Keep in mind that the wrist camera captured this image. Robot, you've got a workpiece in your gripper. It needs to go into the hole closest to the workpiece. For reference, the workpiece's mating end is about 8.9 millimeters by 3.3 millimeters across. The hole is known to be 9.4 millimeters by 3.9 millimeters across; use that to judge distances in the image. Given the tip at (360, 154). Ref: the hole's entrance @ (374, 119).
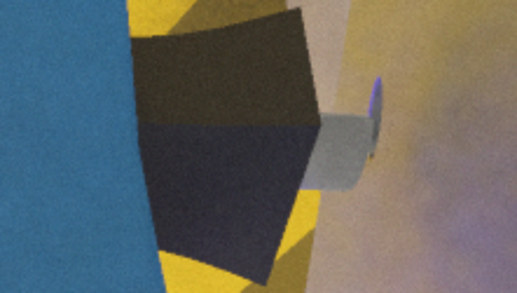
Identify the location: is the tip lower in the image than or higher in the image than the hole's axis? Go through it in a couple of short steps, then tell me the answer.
Tip at (360, 154), hole at (374, 119)
Gap along the axis ≈ 3.1 mm
Pushed straight in, it lands at (398, 153)
Its miss has a component of 34.8 px toward the bottom of the picture
Scale that way ≈ 12.0 px/mm
Offset = 34.8 / 12.0 = 2.9 mm
Final answer: lower

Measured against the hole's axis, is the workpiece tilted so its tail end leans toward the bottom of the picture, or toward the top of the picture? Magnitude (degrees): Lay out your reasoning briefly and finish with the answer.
Tip at (360, 154)
10 mm back along its center line: (238, 147)
If it were straight, that would be at (236, 157)
The difference has a component of 10.0 px toward the top of the picture
At about 12.49 px/mm, that's 10.0 / 12.49 = 0.8 mm
Its tail end leans asin(0.8 / 10) = 5° that way, so its tip points toward the bottom of the picture
Final answer: up, 5°

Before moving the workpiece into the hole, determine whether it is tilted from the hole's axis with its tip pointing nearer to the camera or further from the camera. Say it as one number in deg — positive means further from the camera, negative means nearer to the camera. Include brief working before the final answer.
Tip at (360, 154)
10 mm back along its center line: (238, 147)
If it were straight, that would be at (236, 157)
The difference has a component of 1.3 px nearer to the camera
At about 1.43 px/mm, that's 1.3 / 1.43 = 0.9 mm
Its tail end leans asin(0.9 / 10) = 5° that way, so its tip points further from the camera
Final answer: 5

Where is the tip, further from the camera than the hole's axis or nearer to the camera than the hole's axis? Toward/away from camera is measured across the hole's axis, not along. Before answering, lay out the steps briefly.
Tip at (360, 154), hole at (374, 119)
Gap along the axis ≈ 3.1 mm
Pushed straight in, it lands at (398, 153)
Its miss has a component of 22.7 px nearer to the camera
Scale that way ≈ 2.53 px/mm
Offset = 22.7 / 2.53 = 9.0 mm
Final answer: nearer

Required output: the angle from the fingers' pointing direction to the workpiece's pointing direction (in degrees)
90°

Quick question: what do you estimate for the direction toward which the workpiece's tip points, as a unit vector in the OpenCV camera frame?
[1.00, 0.06, 0.08]

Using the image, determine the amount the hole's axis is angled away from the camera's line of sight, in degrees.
78°

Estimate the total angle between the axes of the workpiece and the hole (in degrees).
7°
